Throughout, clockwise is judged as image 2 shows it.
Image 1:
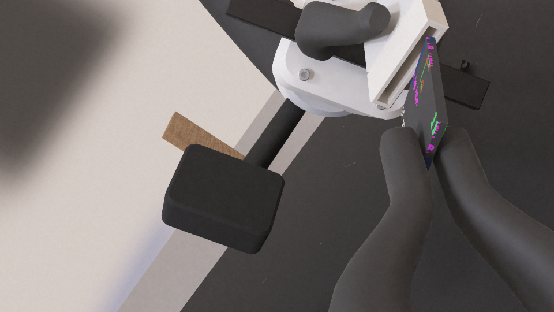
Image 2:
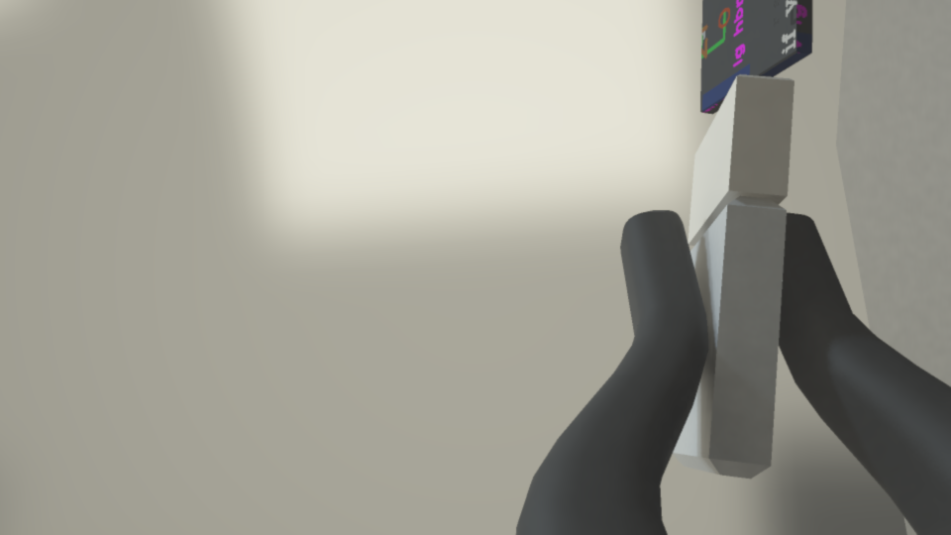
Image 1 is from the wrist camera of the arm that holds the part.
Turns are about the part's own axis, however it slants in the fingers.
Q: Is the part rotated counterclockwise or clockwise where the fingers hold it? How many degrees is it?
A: counterclockwise, 5°
